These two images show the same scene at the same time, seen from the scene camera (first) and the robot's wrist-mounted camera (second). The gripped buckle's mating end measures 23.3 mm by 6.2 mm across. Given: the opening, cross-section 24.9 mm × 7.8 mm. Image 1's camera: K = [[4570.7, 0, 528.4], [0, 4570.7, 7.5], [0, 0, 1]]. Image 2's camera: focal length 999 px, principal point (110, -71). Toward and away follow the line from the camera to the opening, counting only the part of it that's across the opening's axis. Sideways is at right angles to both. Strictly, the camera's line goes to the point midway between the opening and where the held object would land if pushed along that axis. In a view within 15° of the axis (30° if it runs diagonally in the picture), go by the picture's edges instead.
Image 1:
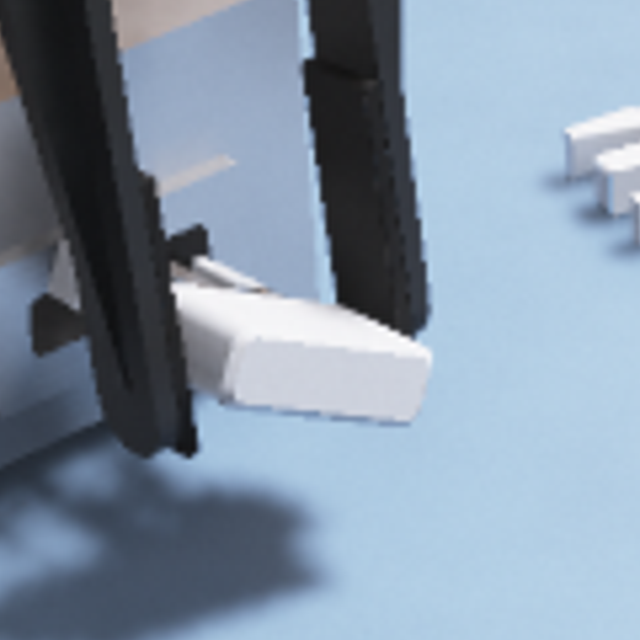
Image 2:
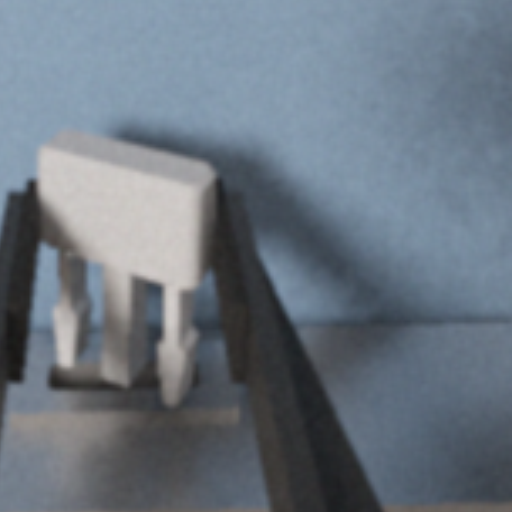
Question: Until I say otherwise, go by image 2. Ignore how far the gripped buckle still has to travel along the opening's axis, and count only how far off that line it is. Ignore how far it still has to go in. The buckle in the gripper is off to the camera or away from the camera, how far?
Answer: To the camera, 2.7 mm.

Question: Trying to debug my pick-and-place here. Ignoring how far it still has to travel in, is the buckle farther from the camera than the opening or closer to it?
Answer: Closer

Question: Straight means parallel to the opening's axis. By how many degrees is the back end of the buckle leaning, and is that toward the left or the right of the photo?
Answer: 2°, toward the right.

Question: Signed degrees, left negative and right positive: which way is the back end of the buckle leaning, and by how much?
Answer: +2°

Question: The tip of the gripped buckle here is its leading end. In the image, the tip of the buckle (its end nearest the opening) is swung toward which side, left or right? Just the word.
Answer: left

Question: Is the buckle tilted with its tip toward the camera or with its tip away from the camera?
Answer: It's tilted 7° with its tip away from the camera.

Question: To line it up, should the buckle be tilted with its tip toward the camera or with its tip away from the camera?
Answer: Tilt it 7° with its tip toward the camera.

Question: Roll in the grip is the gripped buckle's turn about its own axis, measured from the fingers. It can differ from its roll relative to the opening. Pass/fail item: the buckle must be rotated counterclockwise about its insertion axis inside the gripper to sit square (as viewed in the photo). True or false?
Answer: True

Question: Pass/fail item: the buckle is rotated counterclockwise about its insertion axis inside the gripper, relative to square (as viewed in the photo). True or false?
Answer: False

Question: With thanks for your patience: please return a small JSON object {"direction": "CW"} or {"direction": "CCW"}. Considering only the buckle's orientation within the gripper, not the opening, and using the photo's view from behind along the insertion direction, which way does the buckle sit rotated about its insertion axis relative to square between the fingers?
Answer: {"direction": "CW"}

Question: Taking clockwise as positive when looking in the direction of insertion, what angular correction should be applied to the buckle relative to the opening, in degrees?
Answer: -28°

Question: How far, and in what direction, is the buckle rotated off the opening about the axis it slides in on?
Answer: 28 degrees clockwise

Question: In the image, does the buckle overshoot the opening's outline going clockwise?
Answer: Yes.
